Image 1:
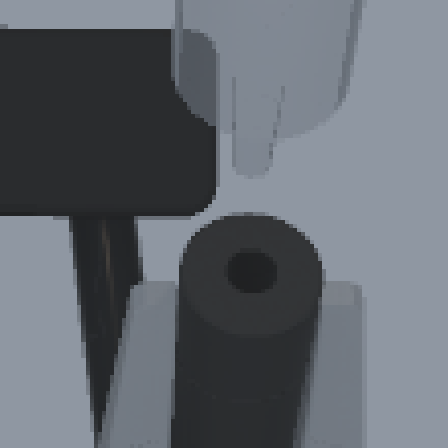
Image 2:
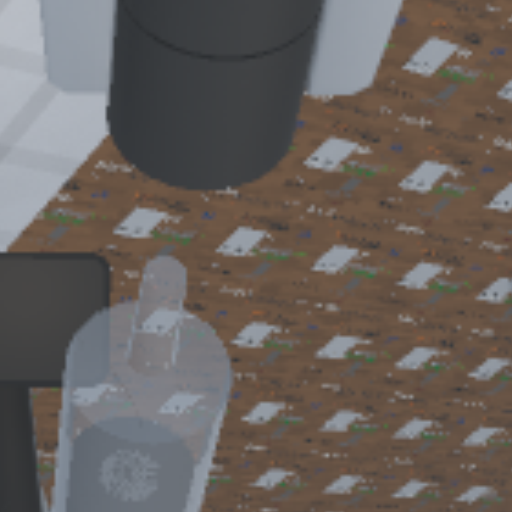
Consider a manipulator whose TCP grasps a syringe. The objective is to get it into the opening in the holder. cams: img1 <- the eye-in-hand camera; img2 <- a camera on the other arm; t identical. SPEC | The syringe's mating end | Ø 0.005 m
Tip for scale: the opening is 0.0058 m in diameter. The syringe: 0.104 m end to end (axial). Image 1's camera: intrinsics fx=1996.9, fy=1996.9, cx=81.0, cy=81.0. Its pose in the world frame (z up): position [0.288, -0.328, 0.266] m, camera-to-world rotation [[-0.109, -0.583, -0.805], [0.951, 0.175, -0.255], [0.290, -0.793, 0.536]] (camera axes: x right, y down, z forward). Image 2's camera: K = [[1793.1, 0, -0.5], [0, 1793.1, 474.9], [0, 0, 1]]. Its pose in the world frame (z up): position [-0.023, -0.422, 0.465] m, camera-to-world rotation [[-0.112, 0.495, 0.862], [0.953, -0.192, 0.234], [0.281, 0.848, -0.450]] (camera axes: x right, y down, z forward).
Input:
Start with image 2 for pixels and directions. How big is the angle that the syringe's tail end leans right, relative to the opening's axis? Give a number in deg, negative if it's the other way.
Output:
-1
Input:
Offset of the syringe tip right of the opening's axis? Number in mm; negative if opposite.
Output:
-1.2
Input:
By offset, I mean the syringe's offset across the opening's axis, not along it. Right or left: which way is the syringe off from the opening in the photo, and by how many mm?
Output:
Left, 1.2 mm
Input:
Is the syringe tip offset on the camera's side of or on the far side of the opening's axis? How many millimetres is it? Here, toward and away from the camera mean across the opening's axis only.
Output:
1.3 mm to the camera's side
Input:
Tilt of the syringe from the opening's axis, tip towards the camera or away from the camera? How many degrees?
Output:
2 degrees towards
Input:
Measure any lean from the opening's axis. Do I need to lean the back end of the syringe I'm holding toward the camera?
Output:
Yes.
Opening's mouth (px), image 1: x=251, y=271
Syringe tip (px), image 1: x=251, y=161
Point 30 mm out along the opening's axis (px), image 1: x=272, y=115
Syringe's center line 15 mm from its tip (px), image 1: x=260, y=81
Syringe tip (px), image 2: x=165, y=273
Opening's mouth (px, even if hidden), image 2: x=200, y=120
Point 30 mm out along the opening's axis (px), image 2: x=170, y=324
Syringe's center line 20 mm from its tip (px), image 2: x=146, y=381
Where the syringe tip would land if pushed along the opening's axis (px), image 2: x=185, y=130
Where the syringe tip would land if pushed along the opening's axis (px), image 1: x=239, y=263
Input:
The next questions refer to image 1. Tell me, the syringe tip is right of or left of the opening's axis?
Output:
Left
